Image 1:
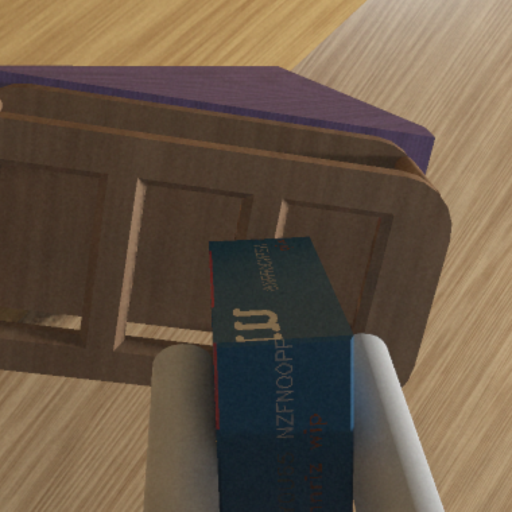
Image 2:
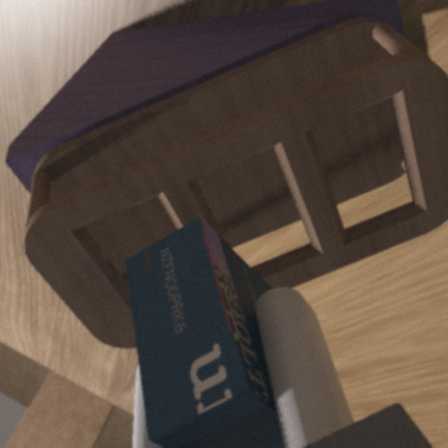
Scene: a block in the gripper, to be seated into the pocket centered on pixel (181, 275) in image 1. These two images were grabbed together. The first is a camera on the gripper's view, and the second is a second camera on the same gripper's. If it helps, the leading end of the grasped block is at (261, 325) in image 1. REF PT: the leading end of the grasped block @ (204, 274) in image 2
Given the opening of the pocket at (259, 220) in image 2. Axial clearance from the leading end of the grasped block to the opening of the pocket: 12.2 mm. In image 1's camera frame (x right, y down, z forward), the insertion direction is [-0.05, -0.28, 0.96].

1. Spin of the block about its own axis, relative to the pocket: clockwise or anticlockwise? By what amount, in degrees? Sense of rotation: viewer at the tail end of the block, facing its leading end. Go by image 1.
11° anticlockwise
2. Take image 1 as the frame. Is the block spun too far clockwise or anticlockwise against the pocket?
anticlockwise
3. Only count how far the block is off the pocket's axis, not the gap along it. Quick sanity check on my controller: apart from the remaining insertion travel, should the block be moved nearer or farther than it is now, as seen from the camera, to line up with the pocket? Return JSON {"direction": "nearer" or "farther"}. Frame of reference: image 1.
{"direction": "nearer"}
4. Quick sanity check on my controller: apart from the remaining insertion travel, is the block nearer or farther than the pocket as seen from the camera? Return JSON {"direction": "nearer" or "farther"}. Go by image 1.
{"direction": "farther"}
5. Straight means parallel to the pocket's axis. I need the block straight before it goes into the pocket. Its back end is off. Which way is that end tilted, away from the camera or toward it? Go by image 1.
Toward the camera.
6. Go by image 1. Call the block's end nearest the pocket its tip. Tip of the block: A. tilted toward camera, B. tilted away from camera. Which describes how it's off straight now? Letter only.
B
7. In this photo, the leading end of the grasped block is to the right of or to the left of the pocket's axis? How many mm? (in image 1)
16.5 mm right
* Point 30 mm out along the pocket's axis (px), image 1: (175, 362)
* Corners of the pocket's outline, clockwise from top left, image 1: (145, 188), (243, 201), (214, 355), (123, 345)
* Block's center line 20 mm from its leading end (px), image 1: (271, 381)
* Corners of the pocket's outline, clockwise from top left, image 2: (196, 184), (275, 151), (315, 251), (246, 279)
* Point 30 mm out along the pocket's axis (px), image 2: (295, 312)
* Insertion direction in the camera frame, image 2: [-0.17, -0.53, 0.83]
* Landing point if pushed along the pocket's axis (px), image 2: (196, 240)
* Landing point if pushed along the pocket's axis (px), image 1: (256, 293)
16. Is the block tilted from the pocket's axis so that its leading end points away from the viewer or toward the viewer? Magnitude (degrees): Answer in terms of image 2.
6° toward
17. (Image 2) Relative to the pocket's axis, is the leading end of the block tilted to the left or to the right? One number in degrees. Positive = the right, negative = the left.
-1
